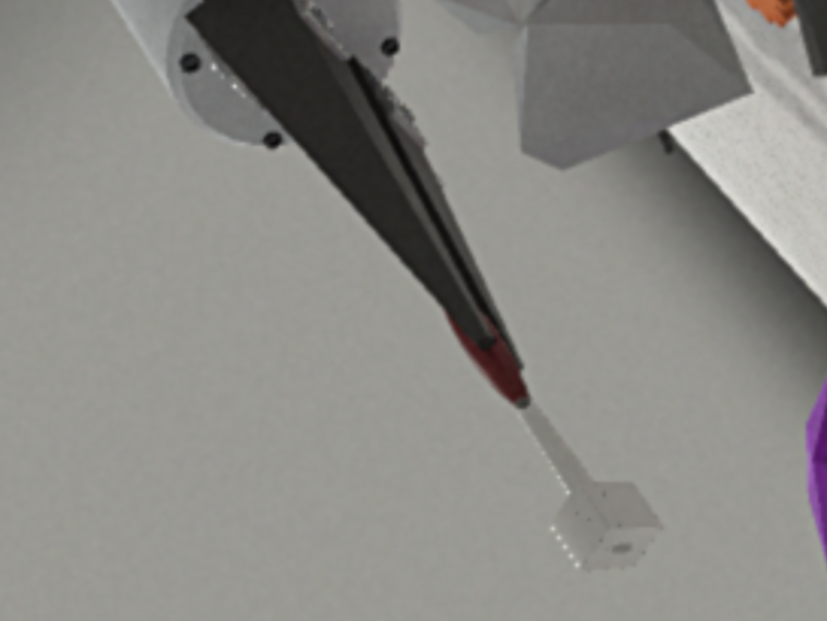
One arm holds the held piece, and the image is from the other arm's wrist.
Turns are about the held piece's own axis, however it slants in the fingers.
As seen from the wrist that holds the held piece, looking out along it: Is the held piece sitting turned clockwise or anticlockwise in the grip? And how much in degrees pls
Clockwise, 31°
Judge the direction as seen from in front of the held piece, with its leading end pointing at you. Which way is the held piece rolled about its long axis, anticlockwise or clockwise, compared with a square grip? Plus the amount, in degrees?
Anticlockwise, 31°
